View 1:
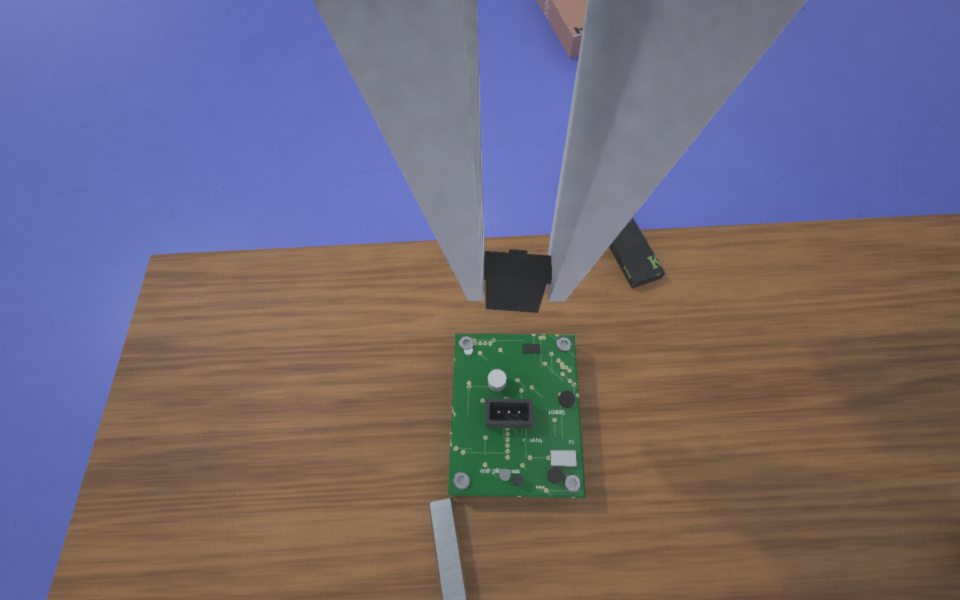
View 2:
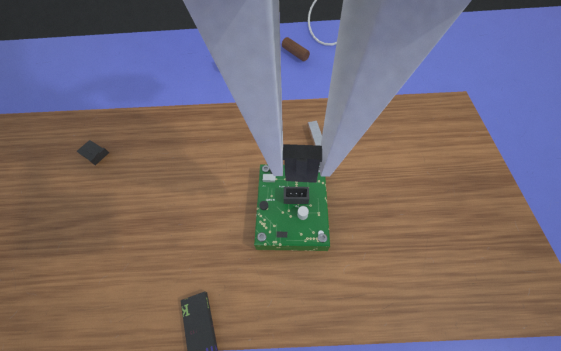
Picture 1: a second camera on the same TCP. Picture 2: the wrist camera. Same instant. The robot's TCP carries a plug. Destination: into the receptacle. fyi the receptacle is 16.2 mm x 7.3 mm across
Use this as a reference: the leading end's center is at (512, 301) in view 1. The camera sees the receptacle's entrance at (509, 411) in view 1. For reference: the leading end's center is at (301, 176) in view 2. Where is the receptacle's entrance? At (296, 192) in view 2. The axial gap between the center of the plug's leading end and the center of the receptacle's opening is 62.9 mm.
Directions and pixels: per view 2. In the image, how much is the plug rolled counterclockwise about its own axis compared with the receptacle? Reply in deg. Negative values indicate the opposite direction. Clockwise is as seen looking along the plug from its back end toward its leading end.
-3

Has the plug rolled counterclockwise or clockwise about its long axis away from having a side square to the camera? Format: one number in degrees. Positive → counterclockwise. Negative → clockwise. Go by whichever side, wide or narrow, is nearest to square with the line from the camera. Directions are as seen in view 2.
-1

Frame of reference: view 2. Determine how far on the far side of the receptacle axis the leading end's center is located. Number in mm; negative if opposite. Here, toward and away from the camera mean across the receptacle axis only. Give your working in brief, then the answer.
Leading end at (301, 176), receptacle at (296, 192)
Gap along the axis ≈ 62.9 mm
Pushed straight in, it lands at (297, 219)
Its miss has a component of 26.2 px toward the camera
Scale that way ≈ 1.26 px/mm
Offset = 26.2 / 1.26 = 20.8 mm
So: -20.8

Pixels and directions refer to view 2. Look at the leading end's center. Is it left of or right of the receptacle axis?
right

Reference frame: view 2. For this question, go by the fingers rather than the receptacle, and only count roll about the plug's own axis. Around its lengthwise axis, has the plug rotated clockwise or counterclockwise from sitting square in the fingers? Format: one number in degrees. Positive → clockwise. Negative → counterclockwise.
3
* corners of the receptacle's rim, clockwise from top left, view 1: (489, 402), (528, 402), (529, 420), (489, 420)
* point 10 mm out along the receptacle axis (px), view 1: (509, 406)
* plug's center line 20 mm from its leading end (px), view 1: (517, 269)
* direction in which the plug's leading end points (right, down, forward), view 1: [0.01, 0.41, 0.91]
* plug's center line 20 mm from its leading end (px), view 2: (302, 154)
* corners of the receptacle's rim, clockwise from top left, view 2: (285, 188), (307, 188), (307, 197), (285, 197)
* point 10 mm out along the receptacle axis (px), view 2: (296, 186)
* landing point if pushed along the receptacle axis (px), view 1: (507, 361)

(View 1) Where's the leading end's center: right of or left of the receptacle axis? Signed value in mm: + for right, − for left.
-0.3

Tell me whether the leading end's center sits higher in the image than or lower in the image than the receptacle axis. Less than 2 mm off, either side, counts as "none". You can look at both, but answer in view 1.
higher

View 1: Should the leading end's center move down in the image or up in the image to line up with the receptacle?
down
